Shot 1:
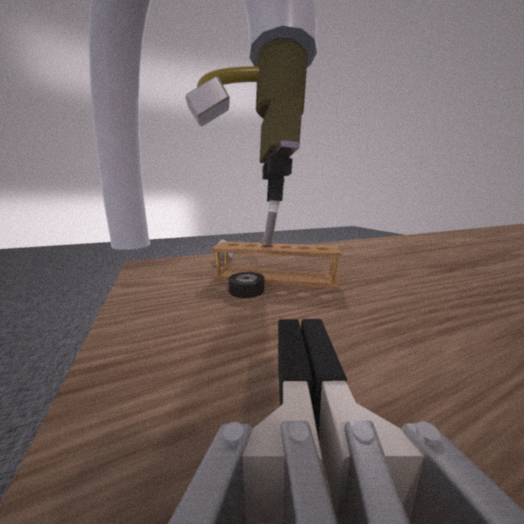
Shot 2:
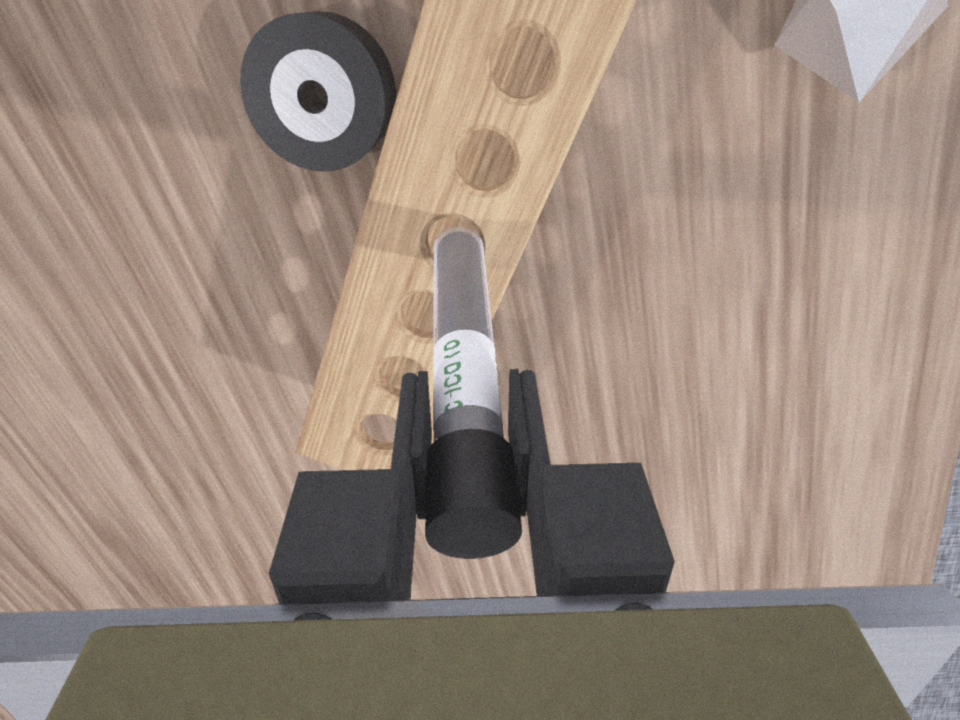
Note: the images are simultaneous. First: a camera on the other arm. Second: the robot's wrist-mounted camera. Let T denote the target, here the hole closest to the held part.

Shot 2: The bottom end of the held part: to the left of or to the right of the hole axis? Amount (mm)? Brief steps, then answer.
Leading end at (458, 246), hole at (452, 245)
Gap along the axis ≈ 1.5 mm
Pushed straight in, it lands at (459, 244)
Its miss has a component of 5.8 px right
Scale that way ≈ 3.93 px/mm
Offset = 5.8 / 3.93 = 1.5 mm
Final answer: right, 1.5 mm
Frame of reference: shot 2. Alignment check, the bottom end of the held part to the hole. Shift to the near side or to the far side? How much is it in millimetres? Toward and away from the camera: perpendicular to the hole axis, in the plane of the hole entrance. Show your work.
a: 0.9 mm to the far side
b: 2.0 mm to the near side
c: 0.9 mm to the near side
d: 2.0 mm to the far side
Shot 2: leading end at (458, 246), hole at (452, 245)
Shot 1: leading end at (267, 244), hole at (267, 245)
Let g be the gap along the axis, d the offset away from shot 2's camera, and s the offset to the right in shot 2
s ≈ 1.5 mm
In shot 2 it looks -0.3 mm out along the axis: 0.37 g + 0.93 d - 0.01 s = -0.3
In shot 1 it looks 1.8 mm out along the axis: 0.98 g - 0.03 d + 0.21 s = 1.8
Solving: g = 1.5 mm, d = -0.9 mm
Final answer: a
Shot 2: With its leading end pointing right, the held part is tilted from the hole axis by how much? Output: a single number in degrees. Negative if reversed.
-11
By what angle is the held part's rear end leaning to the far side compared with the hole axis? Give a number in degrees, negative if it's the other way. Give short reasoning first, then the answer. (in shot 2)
Leading end at (458, 246)
50 mm back along its center line: (465, 386)
If it were straight, that would be at (426, 344)
The difference has a component of 31.9 px to the far side
At about 4.49 px/mm, that's 31.9 / 4.49 = 7.1 mm
Its rear end leans asin(7.1 / 50) = 8° that way, so its leading end points to the near side
Final answer: +8
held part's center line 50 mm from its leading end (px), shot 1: (274, 204)
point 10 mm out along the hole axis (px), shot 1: (267, 238)
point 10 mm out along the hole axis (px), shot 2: (447, 260)
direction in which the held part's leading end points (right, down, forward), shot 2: [-0.06, -0.68, 0.73]
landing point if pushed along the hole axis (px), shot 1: (267, 245)
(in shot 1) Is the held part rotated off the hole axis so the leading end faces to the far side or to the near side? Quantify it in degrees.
near side, 10°
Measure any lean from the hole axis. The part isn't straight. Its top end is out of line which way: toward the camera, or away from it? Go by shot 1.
away
